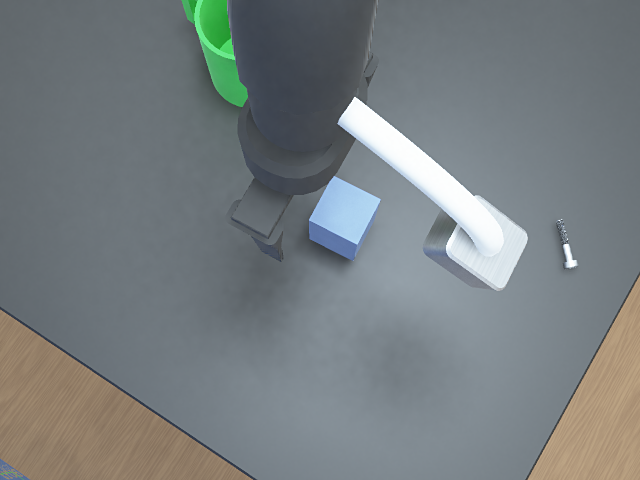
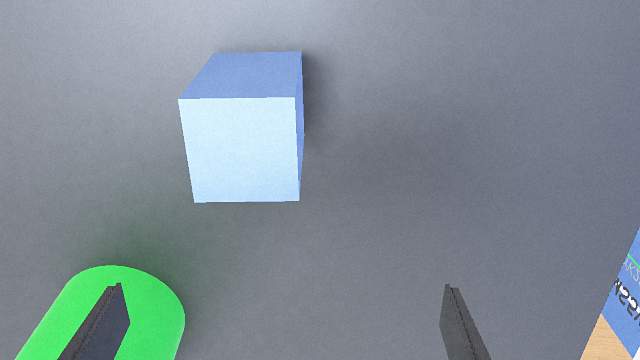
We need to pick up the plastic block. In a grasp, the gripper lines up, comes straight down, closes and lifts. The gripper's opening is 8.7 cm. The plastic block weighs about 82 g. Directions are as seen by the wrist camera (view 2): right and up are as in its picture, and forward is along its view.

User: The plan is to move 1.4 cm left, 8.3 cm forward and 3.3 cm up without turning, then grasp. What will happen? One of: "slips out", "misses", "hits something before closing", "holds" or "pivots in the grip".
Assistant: misses
